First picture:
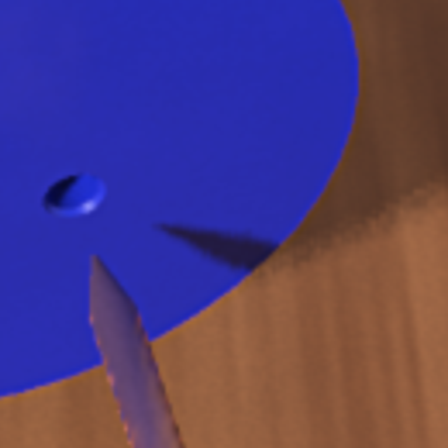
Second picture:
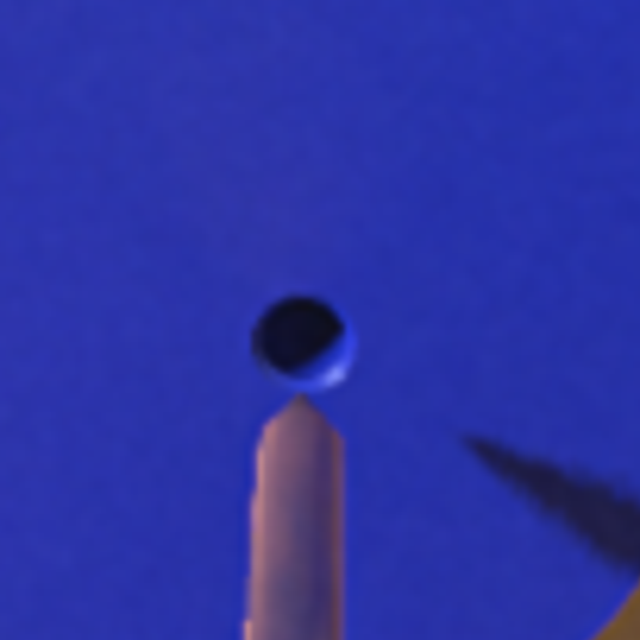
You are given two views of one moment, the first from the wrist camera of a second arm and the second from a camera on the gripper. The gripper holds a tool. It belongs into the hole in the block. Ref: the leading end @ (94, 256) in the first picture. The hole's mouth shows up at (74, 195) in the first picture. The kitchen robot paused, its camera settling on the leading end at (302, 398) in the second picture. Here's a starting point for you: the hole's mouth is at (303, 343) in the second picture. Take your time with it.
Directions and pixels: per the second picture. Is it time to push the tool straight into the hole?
Yes. It's lined up and straight, so slide it straight in.
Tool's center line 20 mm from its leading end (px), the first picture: (152, 431)
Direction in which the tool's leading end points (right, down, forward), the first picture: [-0.17, -0.71, 0.68]
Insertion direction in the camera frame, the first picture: [-0.17, -0.71, 0.68]
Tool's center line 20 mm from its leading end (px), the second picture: (295, 570)
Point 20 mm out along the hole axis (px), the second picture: (298, 499)
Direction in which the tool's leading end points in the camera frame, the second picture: [0.00, -0.25, 0.97]
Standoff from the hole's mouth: 7.2 mm
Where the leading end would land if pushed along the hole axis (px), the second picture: (304, 346)
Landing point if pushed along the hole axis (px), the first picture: (74, 197)
